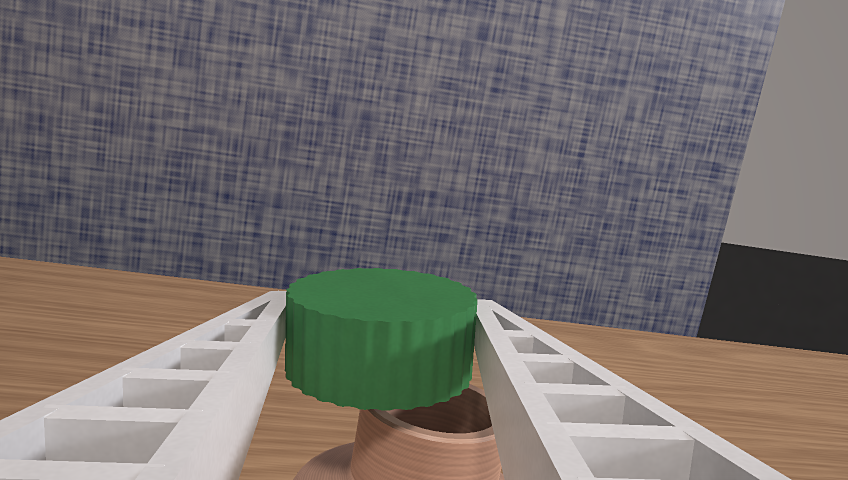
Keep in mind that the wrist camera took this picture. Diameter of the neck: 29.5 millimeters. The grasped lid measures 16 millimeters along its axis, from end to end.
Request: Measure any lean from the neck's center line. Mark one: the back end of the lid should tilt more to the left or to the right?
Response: right
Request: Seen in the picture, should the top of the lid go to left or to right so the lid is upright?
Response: right
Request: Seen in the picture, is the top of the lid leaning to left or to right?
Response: left
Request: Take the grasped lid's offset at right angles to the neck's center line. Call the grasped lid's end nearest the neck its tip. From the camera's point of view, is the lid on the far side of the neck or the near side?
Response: The near side
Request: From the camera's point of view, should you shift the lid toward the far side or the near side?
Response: The far side
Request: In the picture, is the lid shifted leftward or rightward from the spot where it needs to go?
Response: It's shifted leftward.
